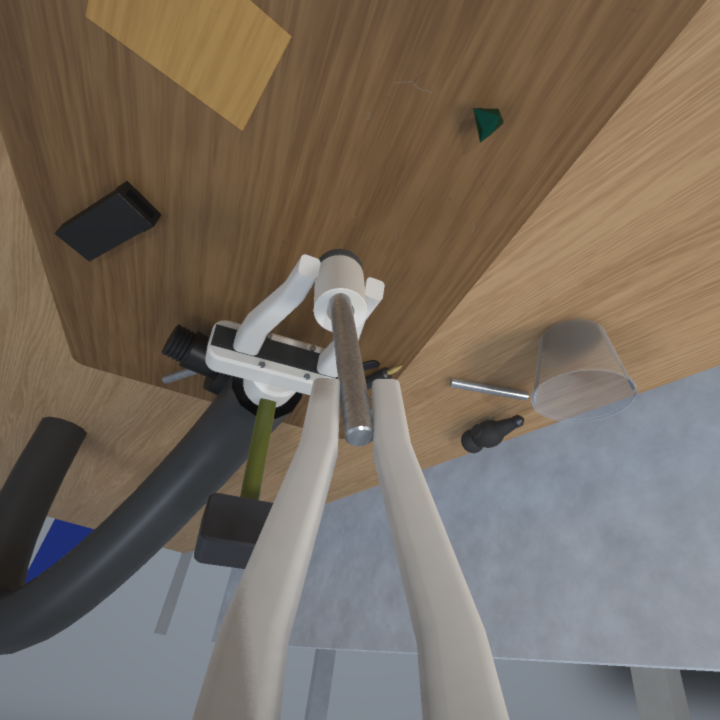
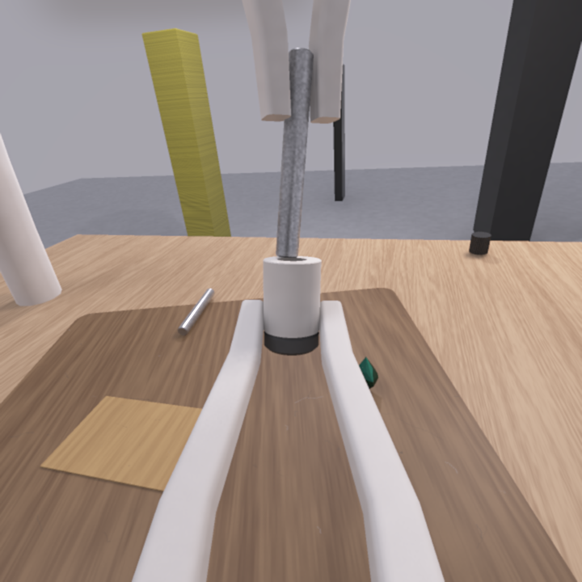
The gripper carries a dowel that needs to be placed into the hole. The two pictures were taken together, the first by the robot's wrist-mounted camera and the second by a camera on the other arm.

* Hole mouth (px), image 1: (340, 311)
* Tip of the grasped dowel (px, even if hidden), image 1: (339, 301)
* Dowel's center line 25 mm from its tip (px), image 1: (345, 335)
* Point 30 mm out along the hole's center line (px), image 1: (341, 353)
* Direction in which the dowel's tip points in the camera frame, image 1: [-0.12, -0.68, 0.72]
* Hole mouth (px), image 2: (292, 259)
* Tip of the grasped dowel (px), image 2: (286, 256)
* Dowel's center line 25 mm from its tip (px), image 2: (290, 197)
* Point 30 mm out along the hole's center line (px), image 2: (292, 185)
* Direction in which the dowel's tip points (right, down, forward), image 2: [-0.07, 0.97, 0.23]
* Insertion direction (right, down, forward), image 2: [-0.01, 0.97, 0.25]
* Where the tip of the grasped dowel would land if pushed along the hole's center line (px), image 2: (286, 257)
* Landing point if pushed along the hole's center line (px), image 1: (339, 301)
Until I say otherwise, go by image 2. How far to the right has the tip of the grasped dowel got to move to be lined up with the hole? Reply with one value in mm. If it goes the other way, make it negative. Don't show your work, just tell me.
2.3
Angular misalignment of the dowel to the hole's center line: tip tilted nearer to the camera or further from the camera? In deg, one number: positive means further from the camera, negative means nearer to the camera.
-1
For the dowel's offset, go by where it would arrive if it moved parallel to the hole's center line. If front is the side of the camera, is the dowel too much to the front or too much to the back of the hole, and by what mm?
Too much to the back, 5.3 mm.
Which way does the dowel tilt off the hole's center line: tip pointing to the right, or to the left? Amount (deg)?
4° left
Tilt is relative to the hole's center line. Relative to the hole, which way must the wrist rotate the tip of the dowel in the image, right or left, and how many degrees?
Right, 4 degrees
